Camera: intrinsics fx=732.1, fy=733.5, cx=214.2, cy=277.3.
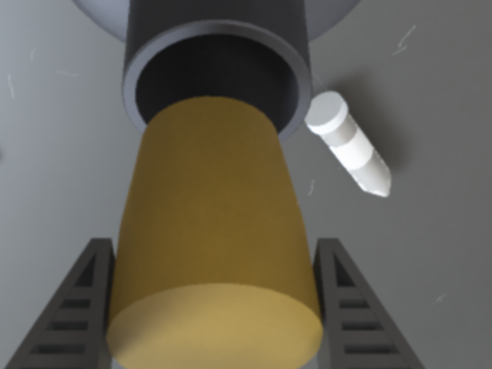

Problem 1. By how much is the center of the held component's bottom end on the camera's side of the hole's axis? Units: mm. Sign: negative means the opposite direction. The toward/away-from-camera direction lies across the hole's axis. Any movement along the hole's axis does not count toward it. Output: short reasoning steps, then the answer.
Leading end at (209, 149), hole at (217, 99)
Gap along the axis ≈ 11.5 mm
Pushed straight in, it lands at (210, 101)
Its miss has a component of 1.8 px away from the camera
Scale that way ≈ 3.97 px/mm
Offset = 1.8 / 3.97 = 0.5 mm
So: -0.5

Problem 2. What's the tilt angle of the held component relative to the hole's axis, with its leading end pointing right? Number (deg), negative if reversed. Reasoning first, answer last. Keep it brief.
Leading end at (209, 149)
30 mm back along its center line: (213, 292)
If it were straight, that would be at (209, 296)
The difference has a component of 4.4 px right
At about 6.48 px/mm, that's 4.4 / 6.48 = 0.7 mm
Its tail end leans asin(0.7 / 30) = 1° that way, so its leading end points left
So: -1

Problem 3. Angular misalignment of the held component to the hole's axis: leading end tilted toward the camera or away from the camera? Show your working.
If it were straight, the held component would be seen about 48° from end-on
It's seen about 46° from end-on
Its tail end leans 48 - 46 = 2° toward the camera, so its leading end points away from the camera
So: Away

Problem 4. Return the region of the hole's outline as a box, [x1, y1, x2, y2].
[135, 33, 298, 154]

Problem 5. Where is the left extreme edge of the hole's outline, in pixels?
(135, 99)

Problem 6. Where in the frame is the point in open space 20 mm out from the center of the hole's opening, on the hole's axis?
(217, 185)

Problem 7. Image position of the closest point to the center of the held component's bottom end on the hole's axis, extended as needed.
(217, 147)
